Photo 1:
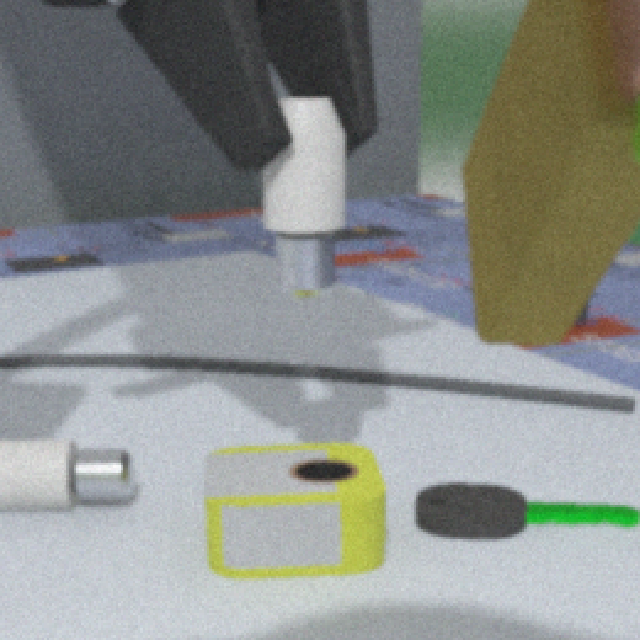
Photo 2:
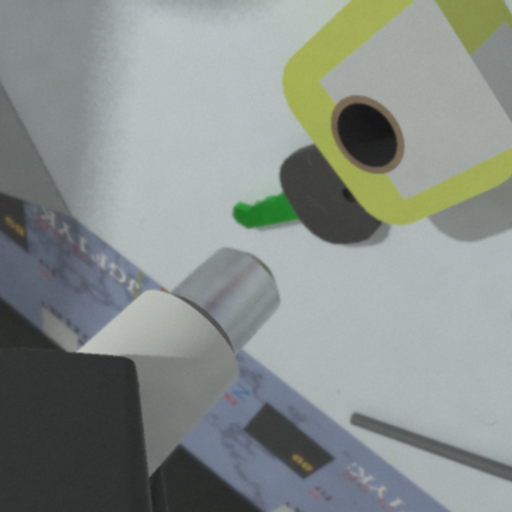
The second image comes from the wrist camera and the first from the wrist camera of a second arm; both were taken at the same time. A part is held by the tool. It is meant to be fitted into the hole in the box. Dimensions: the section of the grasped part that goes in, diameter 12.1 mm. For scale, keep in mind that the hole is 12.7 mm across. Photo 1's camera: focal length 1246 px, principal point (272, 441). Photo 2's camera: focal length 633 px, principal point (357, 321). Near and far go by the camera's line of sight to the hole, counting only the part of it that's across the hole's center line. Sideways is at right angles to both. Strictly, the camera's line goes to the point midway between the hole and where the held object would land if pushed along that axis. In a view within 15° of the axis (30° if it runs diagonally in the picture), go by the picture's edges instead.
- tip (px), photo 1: (306, 292)
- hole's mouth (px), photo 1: (324, 471)
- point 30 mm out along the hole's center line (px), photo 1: (322, 336)
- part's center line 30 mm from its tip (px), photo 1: (303, 146)
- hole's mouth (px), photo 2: (366, 136)
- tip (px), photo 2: (253, 274)
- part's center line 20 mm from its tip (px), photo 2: (156, 370)
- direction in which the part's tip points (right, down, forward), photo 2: [0.52, -0.65, 0.56]
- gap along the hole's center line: 39 mm
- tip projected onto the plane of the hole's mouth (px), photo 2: (386, 141)
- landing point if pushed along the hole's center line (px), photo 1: (309, 467)
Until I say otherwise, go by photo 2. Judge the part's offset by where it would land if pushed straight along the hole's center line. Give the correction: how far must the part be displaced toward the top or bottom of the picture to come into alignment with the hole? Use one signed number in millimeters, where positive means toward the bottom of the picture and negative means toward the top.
-3 mm
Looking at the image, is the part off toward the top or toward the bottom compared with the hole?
It's off toward the bottom of the image.
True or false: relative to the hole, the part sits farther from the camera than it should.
False
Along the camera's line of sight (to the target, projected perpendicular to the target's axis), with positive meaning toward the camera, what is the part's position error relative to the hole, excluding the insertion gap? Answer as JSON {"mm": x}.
{"mm": 3}
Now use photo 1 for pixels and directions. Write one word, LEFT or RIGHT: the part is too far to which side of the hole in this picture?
LEFT
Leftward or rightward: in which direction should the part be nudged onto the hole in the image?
Rightward
